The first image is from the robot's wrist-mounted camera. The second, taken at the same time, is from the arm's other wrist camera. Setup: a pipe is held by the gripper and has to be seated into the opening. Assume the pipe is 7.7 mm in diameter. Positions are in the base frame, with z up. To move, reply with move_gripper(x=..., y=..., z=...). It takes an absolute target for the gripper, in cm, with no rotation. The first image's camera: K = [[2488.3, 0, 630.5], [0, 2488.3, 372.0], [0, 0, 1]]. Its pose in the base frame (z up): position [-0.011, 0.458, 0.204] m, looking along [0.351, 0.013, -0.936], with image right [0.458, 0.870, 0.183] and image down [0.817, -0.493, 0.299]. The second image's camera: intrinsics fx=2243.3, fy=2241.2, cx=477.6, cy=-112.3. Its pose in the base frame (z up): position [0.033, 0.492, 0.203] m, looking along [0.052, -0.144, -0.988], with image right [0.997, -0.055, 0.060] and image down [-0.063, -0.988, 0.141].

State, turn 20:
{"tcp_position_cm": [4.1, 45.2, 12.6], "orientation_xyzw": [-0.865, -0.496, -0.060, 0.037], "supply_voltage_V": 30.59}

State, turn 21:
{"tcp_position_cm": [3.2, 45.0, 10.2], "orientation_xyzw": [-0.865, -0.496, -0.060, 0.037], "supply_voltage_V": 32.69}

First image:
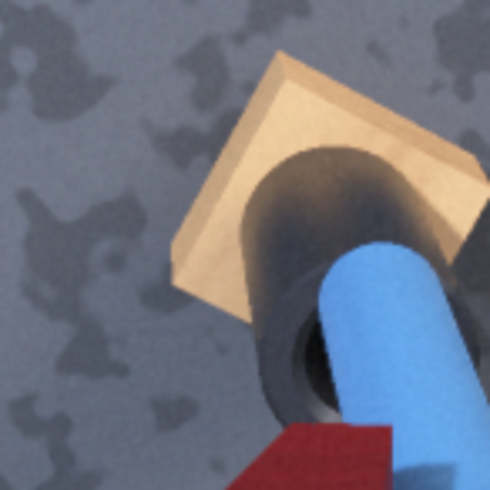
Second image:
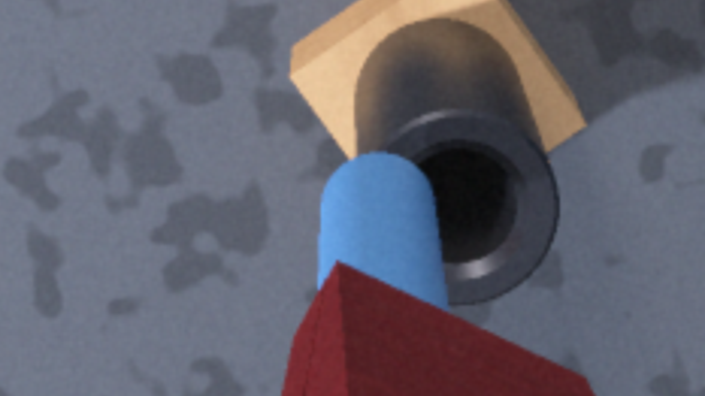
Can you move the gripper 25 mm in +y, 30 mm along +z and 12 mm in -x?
move_gripper(x=2.0, y=47.5, z=13.2)

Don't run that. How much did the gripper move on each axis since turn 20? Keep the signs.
[-0.9, -0.2, -2.4]

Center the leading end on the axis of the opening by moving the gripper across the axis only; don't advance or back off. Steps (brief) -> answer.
Now at [3.2, 45.0, 10.2]
Move by [0.6, -0.3, 0.0]
x: 3.2 + 0.6 = 3.8
y: 45.0 - 0.3 = 44.7
z: 10.2 + 0.0 = 10.2
Answer: move_gripper(x=3.8, y=44.7, z=10.2)
